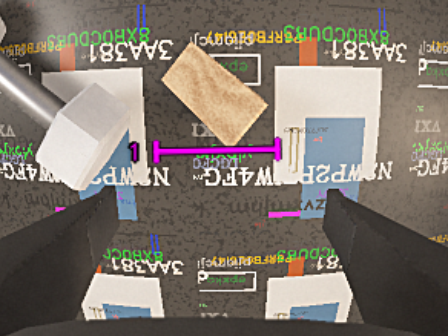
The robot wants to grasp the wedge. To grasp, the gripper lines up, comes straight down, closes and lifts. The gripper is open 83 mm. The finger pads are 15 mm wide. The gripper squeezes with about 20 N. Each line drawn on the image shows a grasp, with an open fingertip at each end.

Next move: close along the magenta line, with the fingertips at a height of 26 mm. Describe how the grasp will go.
It slips out as the fingers close.
